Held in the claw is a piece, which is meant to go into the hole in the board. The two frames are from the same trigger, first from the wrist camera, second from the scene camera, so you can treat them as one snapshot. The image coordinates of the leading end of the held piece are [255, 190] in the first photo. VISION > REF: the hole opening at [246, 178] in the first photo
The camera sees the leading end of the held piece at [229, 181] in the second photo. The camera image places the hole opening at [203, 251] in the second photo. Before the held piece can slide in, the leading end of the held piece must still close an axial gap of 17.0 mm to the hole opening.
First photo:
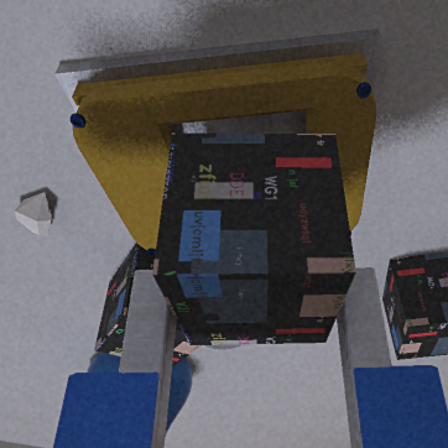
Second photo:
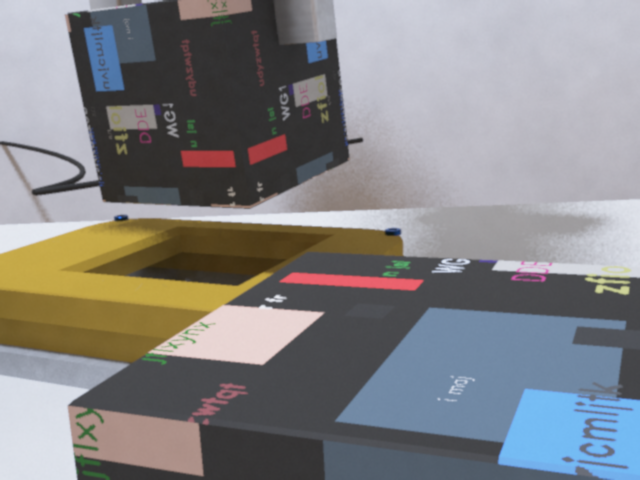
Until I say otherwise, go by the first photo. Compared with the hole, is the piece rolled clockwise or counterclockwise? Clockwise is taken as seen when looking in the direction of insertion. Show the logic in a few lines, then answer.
Across its leading end, its midline runs from [186, 190] to [323, 190]
Matched to the hole, that would run from [188, 195] to [324, 185]
So it's rolled about 6° clockwise
So: clockwise

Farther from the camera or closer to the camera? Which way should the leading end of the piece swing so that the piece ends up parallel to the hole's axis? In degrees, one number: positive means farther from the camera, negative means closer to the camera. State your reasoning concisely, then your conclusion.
If it were straight, the piece would be seen about 42° from end-on
It's seen about 47° from end-on
Its tail end leans 47 - 42 = 5° farther from the camera, so its leading end points closer to the camera
So: 5

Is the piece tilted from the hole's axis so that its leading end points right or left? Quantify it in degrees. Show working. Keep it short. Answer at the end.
Leading end at [255, 190]
30 mm back along its center line: [256, 266]
If it were straight, that would be at [258, 261]
The difference has a component of 2.0 px left
At about 3.37 px/mm, that's 2.0 / 3.37 = 0.6 mm
Its tail end leans asin(0.6 / 30) = 1° that way, so its leading end points right
So: 1° right

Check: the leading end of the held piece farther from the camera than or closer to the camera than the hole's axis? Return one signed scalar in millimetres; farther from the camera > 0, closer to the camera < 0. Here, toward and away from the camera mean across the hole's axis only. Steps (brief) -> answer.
The first photo: leading end at [255, 190], hole at [246, 178]
The second photo: leading end at [229, 181], hole at [203, 251]
Let g be the gap along the axis, d the offset away from the first photo's camera, and s the offset to the right in the first photo
s ≈ 3.2 mm
In the first photo it looks 3.8 mm out along the axis: 0.64 g + 0.77 d - 0.01 s = 3.8
In the second photo it looks 17.6 mm out along the axis: 0.97 g - 0.17 d - 0.15 s = 17.6
Solving: g = 17.0 mm, d = -9.2 mm
So: -9.2

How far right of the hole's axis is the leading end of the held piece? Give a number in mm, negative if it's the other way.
3.2

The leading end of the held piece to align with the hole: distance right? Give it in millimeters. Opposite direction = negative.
-3.2
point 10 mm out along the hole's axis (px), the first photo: [246, 197]
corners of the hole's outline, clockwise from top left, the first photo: [165, 128], [307, 113], [308, 216], [200, 227]
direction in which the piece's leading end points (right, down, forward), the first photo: [-0.03, -0.89, 0.45]
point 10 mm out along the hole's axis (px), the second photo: [199, 213]
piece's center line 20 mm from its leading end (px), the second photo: [218, 104]
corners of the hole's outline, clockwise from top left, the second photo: [69, 268], [179, 228], [324, 236], [234, 283]
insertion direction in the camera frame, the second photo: [0.05, 0.97, 0.24]
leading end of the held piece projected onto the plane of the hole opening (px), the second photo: [234, 244]
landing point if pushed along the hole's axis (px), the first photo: [254, 158]

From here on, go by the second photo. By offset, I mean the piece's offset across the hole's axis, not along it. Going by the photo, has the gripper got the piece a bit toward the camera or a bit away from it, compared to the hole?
A bit away from the camera, 5.0 mm.

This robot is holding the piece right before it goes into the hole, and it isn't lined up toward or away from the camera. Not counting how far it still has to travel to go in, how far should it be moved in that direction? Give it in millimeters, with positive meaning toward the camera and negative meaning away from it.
+5.0 mm
